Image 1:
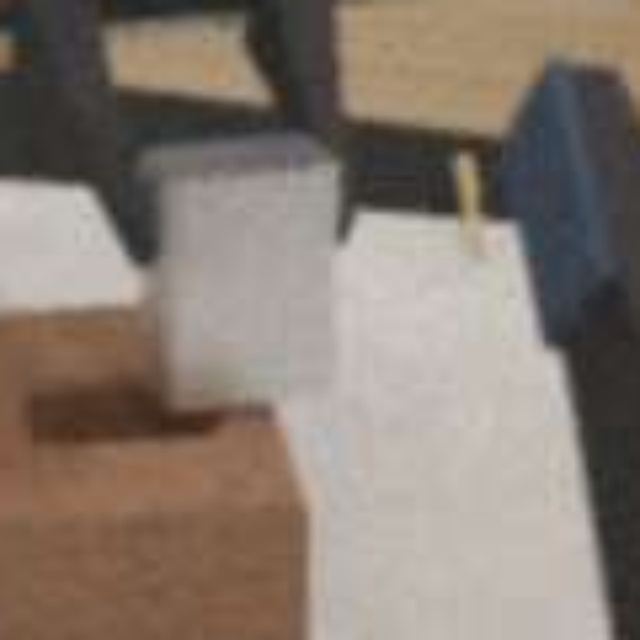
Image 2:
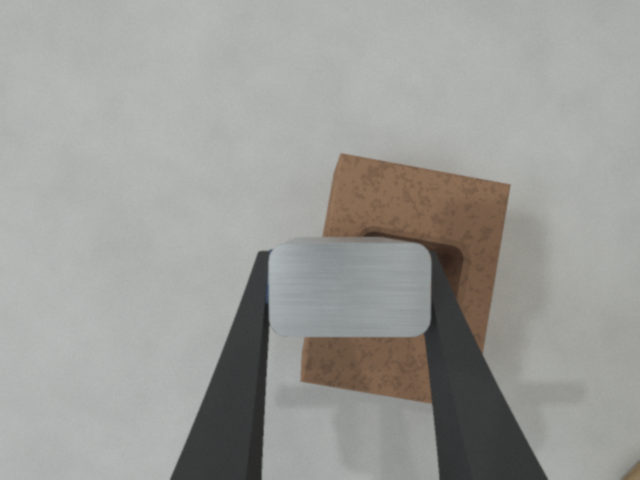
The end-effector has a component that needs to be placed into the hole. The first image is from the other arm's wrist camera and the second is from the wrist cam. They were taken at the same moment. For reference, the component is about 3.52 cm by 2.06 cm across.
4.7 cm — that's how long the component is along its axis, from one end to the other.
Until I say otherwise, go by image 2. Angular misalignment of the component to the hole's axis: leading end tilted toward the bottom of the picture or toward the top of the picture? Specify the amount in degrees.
3.0° up
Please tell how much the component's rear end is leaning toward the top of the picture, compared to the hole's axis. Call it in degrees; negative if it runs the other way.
-3.0
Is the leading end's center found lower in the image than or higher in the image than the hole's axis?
Higher
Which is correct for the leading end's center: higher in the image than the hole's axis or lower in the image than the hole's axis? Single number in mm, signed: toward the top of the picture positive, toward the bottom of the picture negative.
1
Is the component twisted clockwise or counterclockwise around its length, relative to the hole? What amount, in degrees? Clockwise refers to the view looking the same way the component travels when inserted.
10.1° counterclockwise
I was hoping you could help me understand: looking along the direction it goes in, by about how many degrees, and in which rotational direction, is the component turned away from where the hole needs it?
10.1° counterclockwise
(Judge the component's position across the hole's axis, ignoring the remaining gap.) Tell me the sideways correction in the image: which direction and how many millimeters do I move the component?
Right, 24 mm
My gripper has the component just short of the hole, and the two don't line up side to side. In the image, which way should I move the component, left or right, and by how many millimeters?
Right, 24 mm
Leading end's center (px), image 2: (339, 268)
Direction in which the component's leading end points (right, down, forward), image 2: [0.00, -0.03, 1.00]
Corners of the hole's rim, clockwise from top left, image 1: (25, 383), (203, 373), (219, 431), (30, 442)
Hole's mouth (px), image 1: (119, 406)
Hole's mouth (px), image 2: (410, 269)
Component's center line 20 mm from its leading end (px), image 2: (342, 275)
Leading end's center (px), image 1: (238, 379)
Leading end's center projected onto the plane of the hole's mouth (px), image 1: (238, 390)
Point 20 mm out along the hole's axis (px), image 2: (427, 273)
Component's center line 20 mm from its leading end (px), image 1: (237, 287)
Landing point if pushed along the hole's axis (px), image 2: (338, 267)
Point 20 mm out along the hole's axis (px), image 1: (115, 317)
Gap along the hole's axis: 2 mm
